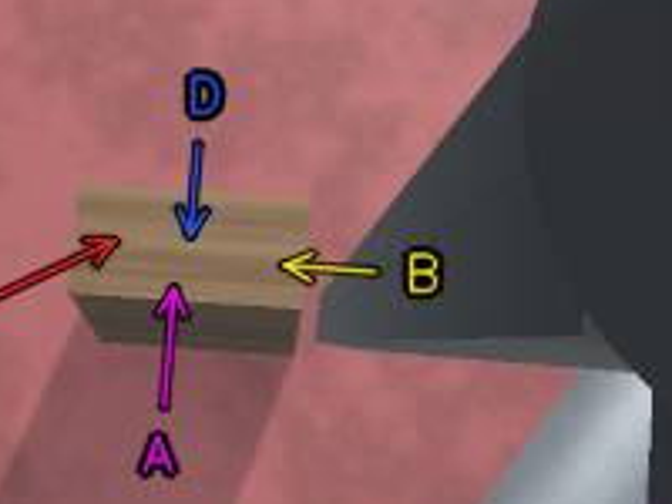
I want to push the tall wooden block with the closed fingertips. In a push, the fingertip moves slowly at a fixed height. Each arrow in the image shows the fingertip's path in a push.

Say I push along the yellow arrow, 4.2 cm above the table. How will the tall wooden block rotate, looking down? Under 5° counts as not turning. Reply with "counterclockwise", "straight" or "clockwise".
straight
